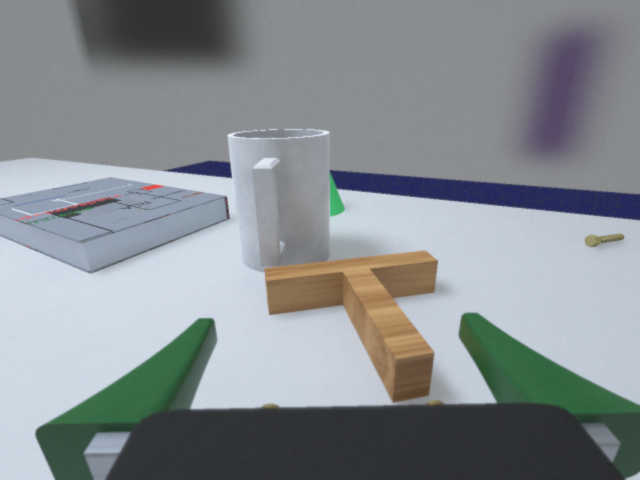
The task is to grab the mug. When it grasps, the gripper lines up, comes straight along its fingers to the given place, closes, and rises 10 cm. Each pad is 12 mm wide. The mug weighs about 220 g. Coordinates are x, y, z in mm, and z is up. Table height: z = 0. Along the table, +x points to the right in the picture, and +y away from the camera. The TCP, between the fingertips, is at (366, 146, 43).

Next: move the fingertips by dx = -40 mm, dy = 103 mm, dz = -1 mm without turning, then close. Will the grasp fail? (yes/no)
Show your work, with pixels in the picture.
Open fingertips: (198, 233) and (338, 231)
Their height above the table: 42 mm
Way in: clear.
The fingers overlap it by 5 mm from their tips.
Width at the pads: 11 mm
Once gripped, the pads press on it head-on.
Weight: about 220 g
Center of mass: (282, 207)
The pads can hold that.
Answer: no

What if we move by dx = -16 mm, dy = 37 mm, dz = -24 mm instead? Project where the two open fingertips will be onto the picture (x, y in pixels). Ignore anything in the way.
(211, 325) and (394, 321)

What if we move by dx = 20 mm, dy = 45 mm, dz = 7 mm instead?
(279, 259) and (468, 256)

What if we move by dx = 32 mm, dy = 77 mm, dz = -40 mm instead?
(309, 306) and (456, 303)

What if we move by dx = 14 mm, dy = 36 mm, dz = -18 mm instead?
(269, 314) and (455, 311)
